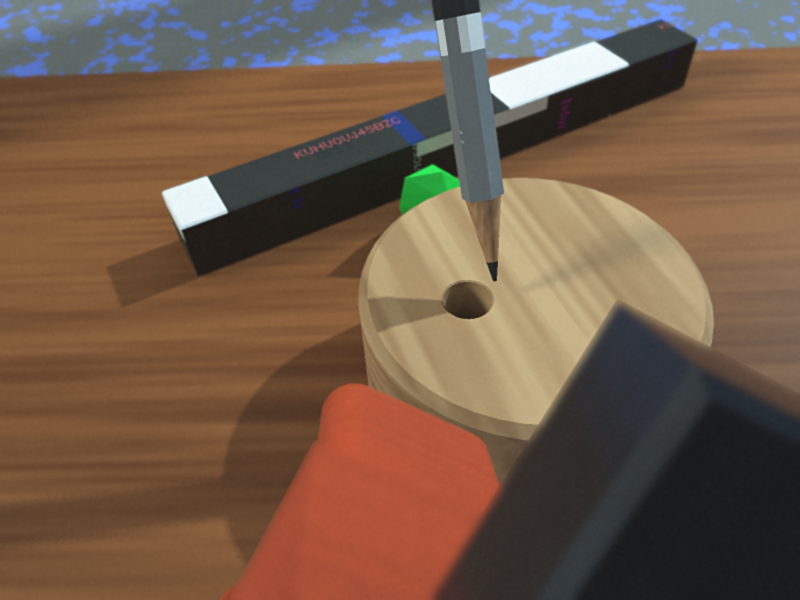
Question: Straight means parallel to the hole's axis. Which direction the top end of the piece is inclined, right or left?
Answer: It is inclined to the left.

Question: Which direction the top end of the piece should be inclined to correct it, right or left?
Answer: It should be inclined to the right.

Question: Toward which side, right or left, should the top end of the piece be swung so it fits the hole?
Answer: right

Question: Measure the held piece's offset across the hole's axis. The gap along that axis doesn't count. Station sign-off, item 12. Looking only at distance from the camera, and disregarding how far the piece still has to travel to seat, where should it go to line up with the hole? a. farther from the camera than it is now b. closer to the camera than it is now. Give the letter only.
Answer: b

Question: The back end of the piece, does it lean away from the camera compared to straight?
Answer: Yes

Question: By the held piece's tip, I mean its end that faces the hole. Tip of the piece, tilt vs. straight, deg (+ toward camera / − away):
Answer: 26°

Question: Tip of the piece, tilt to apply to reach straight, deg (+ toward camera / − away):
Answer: -26°

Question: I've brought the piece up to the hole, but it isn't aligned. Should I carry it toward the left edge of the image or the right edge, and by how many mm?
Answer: The left edge, 5.1 mm
